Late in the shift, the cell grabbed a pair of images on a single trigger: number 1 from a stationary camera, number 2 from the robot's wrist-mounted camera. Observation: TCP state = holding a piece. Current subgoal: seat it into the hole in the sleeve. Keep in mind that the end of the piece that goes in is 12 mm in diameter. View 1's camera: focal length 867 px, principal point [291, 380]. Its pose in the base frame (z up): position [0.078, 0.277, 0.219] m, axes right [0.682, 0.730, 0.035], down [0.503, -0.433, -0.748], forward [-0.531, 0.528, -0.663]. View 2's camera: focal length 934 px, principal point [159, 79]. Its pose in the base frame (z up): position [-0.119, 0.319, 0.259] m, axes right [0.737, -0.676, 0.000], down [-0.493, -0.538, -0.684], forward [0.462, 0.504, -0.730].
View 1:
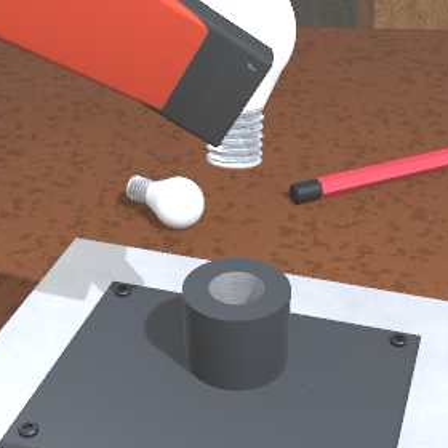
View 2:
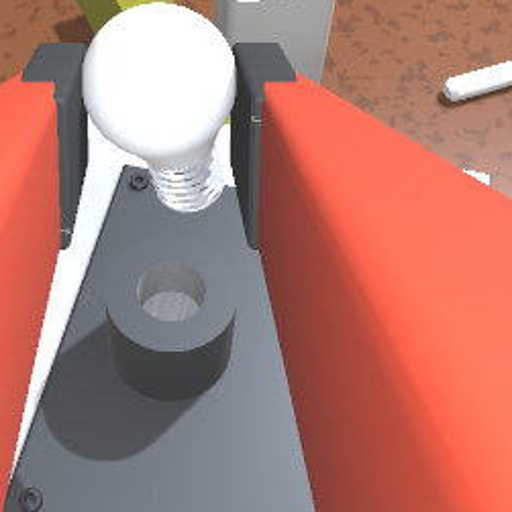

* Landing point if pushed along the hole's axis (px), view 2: [186, 291]

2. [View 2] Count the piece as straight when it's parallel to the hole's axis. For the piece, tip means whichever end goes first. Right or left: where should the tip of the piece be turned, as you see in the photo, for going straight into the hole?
left
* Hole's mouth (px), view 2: [171, 290]
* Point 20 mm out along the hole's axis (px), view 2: [172, 233]
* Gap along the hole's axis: 34.8 mm
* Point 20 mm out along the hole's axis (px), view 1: [236, 215]
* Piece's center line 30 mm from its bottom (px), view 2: [153, 63]

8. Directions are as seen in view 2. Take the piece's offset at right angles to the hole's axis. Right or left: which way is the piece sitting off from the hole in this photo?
right
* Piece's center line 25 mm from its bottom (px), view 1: [236, 36]
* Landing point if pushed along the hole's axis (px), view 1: [235, 295]
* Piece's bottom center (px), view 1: [234, 161]
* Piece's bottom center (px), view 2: [190, 185]
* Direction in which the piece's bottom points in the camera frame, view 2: [0.21, 0.68, 0.70]
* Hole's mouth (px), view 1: [236, 287]
